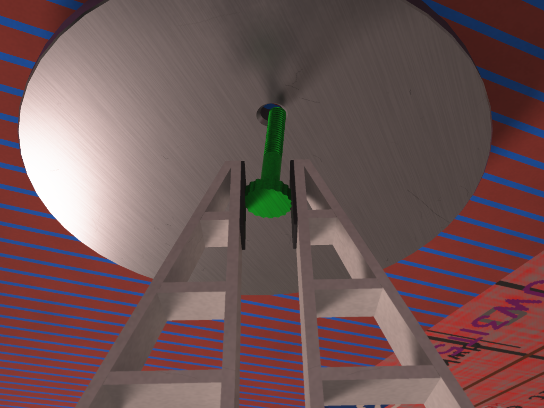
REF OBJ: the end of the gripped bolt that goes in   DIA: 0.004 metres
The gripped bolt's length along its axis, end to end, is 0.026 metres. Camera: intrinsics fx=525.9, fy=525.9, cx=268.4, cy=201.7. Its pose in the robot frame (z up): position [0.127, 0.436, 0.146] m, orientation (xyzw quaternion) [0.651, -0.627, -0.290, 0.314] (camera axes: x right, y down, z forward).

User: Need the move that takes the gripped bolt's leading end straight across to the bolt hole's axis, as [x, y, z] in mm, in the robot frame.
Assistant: [-2.1, 1.1, 0.0]

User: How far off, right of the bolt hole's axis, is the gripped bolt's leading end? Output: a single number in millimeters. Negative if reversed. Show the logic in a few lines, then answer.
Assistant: Leading end at (277,113), bolt hole at (272,115)
Gap along the axis ≈ 1.7 mm
Pushed straight in, it lands at (277,108)
Its miss has a component of 5.6 px right
Scale that way ≈ 4.39 px/mm
Offset = 5.6 / 4.39 = 1.3 mm
Answer: 1.3

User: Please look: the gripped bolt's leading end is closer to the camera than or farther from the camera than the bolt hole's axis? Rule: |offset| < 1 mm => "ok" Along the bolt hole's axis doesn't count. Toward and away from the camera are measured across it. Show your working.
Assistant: Leading end at (277,113), bolt hole at (272,115)
Gap along the axis ≈ 1.7 mm
Pushed straight in, it lands at (277,108)
Its miss has a component of 6.9 px closer to the camera
Scale that way ≈ 3.37 px/mm
Offset = 6.9 / 3.37 = 2.0 mm
Answer: closer

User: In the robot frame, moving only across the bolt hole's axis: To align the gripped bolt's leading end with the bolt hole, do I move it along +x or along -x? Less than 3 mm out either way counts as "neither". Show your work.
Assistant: Move right ≈ -1.3 mm, along [0.08, -1.00, 0.00]
Move farther from the camera ≈ 2.0 mm, along [-1.00, -0.08, 0.00]
x: -1.3 × 0.08 + 2.0 × -1.0 = -2.1 mm
Answer: neither

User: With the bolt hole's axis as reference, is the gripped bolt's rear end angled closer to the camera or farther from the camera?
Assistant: farther
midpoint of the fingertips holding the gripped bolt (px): (267,173)
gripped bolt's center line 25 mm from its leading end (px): (267,201)
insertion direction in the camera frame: [-0.02, -0.77, 0.63]
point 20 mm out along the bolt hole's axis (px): (274,180)
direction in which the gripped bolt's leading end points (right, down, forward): [0.09, -0.79, 0.60]
